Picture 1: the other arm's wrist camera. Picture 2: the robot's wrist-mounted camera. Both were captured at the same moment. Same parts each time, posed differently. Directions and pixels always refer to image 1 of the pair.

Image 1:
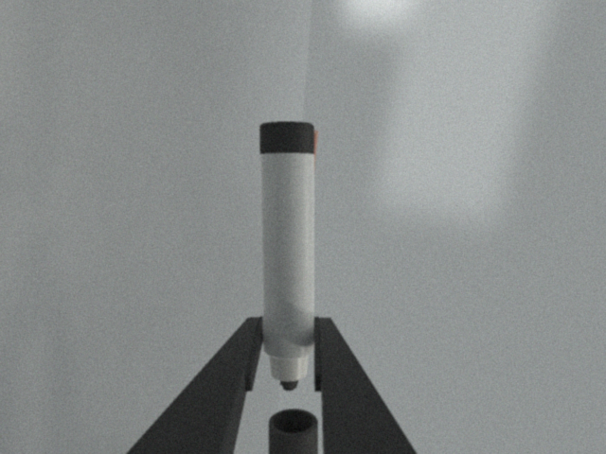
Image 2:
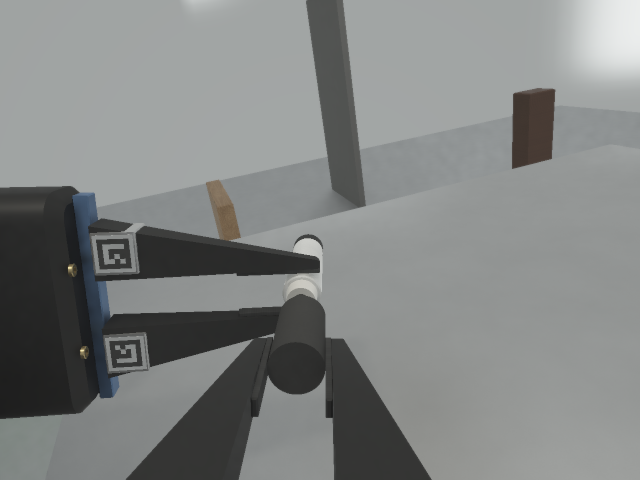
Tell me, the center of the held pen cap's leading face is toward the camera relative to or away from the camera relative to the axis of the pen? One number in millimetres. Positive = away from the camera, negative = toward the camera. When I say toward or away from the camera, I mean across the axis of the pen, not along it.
1
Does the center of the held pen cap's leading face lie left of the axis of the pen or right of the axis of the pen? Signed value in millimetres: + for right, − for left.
1
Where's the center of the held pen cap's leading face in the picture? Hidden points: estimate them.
(293, 421)
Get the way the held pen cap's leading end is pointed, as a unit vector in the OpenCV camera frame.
[0.00, -0.99, -0.12]

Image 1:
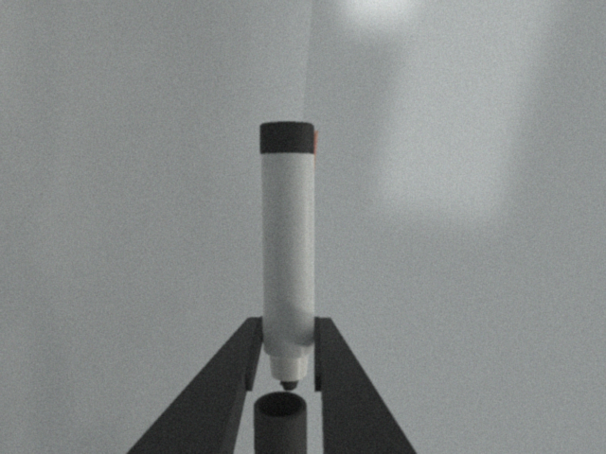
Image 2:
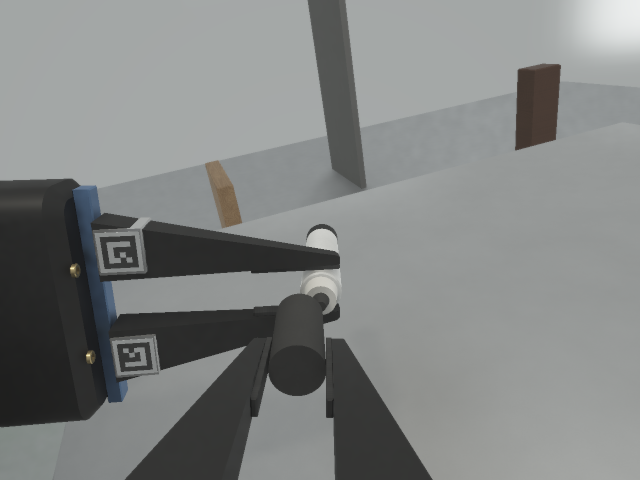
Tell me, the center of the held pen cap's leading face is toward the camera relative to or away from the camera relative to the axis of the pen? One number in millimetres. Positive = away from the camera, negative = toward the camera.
-8
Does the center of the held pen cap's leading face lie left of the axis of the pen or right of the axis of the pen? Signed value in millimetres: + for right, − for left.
-3
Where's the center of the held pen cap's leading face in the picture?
(280, 404)
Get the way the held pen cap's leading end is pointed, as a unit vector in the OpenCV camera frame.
[0.00, -0.99, -0.15]
